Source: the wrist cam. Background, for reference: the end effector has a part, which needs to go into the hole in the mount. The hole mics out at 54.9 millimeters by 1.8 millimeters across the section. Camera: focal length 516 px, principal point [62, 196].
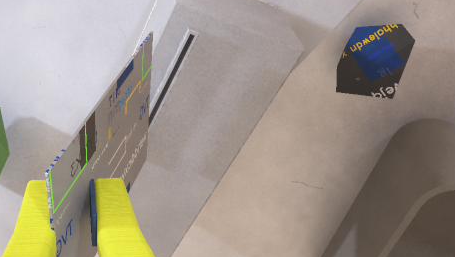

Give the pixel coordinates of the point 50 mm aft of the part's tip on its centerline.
[102, 176]

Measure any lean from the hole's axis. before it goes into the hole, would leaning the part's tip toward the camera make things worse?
yes

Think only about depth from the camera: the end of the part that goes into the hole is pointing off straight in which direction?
Toward the camera

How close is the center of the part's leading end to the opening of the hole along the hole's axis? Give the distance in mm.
3.4 mm

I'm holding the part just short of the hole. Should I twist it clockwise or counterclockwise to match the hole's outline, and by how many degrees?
Clockwise, 20.7 degrees.

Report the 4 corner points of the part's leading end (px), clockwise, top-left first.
[150, 34], [153, 35], [146, 155], [144, 155]

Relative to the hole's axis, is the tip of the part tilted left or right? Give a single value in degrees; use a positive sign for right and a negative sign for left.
15.1

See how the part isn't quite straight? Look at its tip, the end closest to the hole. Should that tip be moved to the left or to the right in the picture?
Left

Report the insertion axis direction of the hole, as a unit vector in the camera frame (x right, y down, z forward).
[0.16, -0.57, 0.80]

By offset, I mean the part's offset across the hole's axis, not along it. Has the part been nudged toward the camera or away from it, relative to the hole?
Toward it

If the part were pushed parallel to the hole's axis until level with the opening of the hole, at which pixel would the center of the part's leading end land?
[148, 96]

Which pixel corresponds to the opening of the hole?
[159, 100]

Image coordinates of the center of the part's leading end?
[148, 100]

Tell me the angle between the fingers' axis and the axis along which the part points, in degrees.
24.9 deg

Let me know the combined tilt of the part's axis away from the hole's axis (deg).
15.7 deg

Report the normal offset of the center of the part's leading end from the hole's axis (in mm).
4.5 mm
